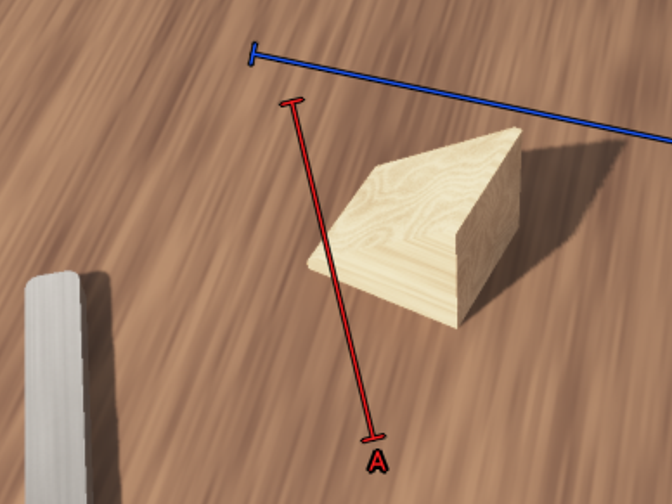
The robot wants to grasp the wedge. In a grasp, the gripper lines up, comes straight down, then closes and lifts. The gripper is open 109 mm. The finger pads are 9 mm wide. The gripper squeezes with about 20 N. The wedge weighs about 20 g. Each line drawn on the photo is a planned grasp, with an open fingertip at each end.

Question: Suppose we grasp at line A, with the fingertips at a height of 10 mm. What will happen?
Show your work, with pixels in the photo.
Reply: Open fingertips: (291, 102) and (373, 438)
Way in: clear.
The fingers overlap it by 3 mm from their tips.
They meet a corner or a slope.
That's too steep for friction to hold.
Answer: It slips out as the fingers close.
